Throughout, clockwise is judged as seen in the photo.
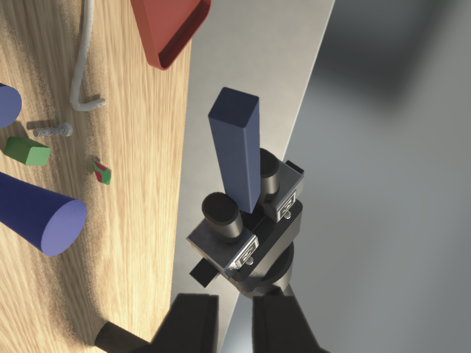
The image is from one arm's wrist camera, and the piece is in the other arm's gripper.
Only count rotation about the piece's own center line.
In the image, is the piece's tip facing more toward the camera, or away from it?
toward
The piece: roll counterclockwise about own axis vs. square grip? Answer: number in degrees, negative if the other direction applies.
+18
